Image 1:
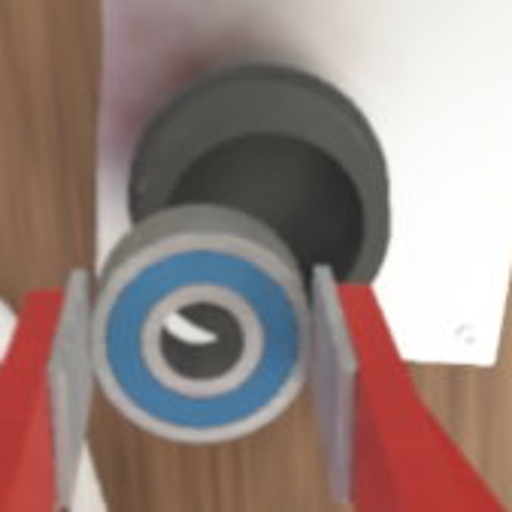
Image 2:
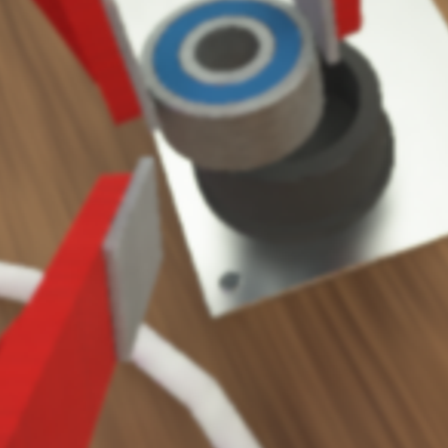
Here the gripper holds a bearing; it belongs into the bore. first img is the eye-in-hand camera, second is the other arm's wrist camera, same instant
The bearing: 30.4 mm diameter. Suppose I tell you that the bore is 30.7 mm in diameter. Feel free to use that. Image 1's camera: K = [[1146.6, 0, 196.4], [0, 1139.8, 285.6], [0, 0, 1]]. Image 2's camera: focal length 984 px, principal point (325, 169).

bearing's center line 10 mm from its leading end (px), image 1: (201, 330)
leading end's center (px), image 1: (199, 305)

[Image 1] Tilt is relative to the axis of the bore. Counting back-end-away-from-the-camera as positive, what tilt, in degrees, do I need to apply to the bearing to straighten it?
3 degrees

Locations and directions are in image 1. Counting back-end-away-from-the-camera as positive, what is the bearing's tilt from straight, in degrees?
-3 degrees
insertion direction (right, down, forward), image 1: [0.00, -0.39, 0.92]

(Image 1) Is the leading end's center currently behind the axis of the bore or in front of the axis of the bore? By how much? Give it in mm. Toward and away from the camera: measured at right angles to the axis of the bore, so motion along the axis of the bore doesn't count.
behind, 6.4 mm
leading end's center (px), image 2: (239, 105)
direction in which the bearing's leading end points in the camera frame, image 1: [-0.02, -0.33, 0.94]
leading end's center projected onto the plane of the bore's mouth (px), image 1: (199, 274)
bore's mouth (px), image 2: (283, 99)
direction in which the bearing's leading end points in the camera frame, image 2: [0.09, 0.63, 0.77]
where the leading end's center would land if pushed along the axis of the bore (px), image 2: (249, 144)
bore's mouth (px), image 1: (264, 230)
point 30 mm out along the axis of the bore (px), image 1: (277, 311)
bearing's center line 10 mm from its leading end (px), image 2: (230, 65)
